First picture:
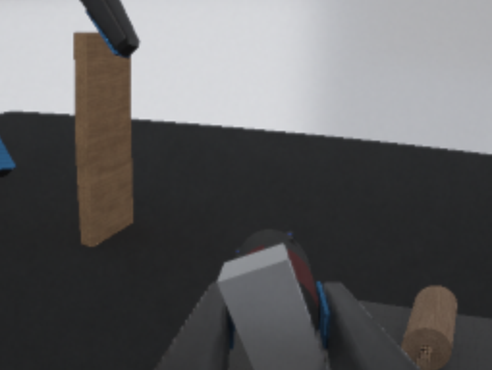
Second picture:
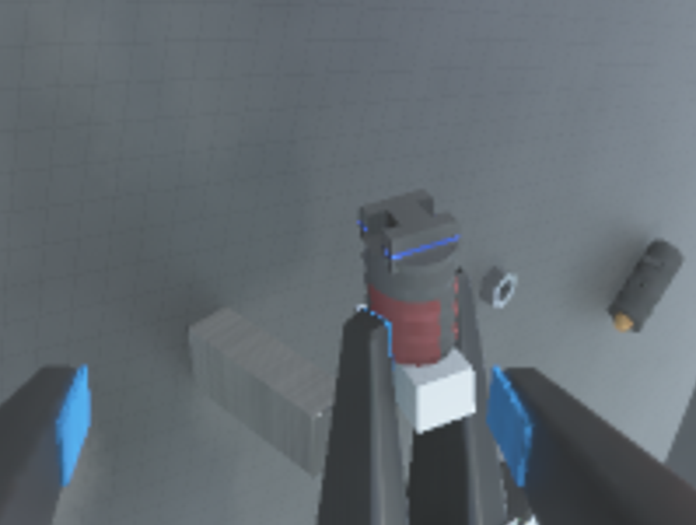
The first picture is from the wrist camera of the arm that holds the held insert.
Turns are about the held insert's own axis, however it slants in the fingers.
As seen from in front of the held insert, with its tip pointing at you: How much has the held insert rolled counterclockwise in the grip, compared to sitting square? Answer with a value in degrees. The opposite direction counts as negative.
-20
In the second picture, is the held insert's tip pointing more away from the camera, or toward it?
toward
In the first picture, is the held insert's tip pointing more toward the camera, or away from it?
away
